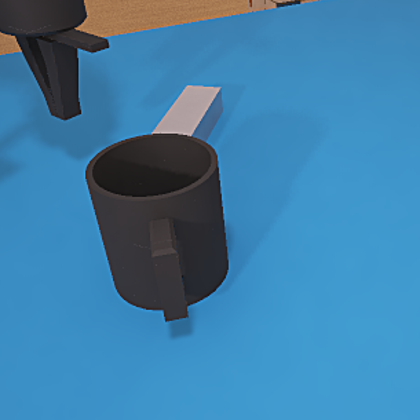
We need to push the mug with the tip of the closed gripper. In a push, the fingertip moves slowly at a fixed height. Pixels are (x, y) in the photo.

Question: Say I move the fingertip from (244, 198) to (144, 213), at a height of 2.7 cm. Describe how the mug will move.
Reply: It slides, and turns counterclockwise by about 45° (seen from above).
